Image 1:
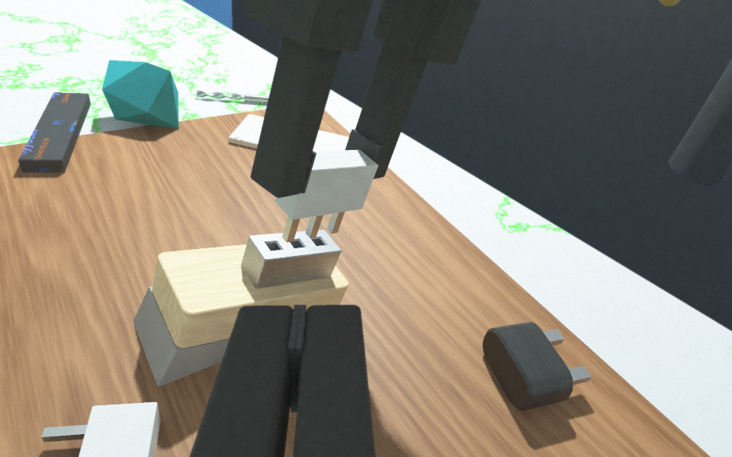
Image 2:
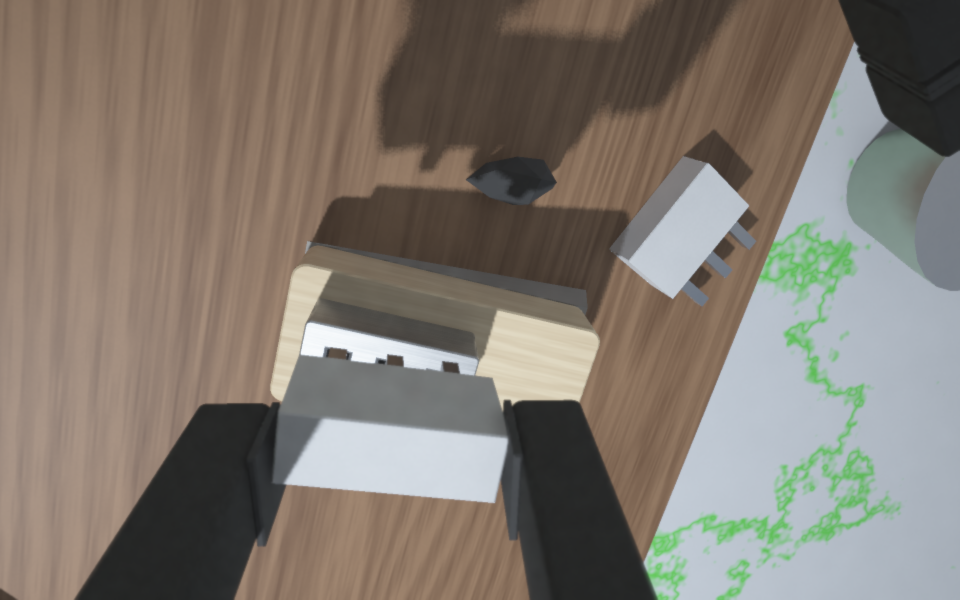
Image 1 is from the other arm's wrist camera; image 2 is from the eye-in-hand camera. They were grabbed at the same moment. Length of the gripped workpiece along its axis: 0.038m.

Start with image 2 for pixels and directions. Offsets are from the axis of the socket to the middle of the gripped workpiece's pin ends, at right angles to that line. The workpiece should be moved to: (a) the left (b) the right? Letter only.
a
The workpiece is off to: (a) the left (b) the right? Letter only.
b
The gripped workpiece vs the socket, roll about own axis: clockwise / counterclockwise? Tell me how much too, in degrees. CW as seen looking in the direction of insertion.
counterclockwise, 5°
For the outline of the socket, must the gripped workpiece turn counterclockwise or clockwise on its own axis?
clockwise
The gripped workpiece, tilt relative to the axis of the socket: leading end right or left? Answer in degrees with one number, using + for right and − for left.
-2
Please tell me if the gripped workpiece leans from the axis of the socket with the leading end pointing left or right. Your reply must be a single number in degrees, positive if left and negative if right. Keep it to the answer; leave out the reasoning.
2
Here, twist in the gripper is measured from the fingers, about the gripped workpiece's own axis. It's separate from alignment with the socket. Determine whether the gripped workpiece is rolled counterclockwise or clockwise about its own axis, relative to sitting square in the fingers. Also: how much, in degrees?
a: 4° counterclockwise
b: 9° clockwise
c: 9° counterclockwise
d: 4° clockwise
b
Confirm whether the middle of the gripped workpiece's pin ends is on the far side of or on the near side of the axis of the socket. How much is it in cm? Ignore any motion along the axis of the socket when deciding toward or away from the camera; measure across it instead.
near side, 0.75 cm
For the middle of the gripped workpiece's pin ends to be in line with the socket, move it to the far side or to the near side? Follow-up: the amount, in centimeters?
far side, 0.75 cm
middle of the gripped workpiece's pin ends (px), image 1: (310, 234)
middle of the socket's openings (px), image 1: (297, 243)
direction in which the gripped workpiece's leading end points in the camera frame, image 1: [-0.31, 0.80, 0.51]
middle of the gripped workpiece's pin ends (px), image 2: (394, 362)
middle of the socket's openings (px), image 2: (386, 372)
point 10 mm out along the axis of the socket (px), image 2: (384, 391)
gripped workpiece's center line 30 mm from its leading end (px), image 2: (392, 434)
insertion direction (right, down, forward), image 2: [-0.08, -0.32, 0.95]
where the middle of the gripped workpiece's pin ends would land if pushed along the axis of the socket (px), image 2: (396, 344)
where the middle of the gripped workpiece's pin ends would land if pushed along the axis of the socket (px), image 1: (303, 253)
